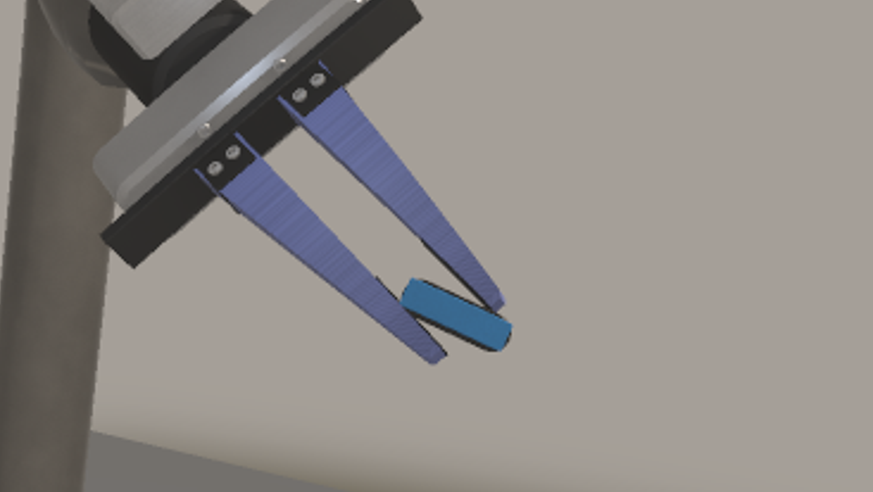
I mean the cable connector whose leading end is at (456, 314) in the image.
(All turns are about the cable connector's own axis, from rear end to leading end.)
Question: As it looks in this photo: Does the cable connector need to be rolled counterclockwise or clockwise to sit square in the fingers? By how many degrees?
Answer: Clockwise, 24 deg

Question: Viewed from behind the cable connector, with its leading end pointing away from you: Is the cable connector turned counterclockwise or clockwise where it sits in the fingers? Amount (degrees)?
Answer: Clockwise, 24 deg

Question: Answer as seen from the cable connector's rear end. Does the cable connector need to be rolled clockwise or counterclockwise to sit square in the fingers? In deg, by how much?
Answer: Counterclockwise, 24 deg
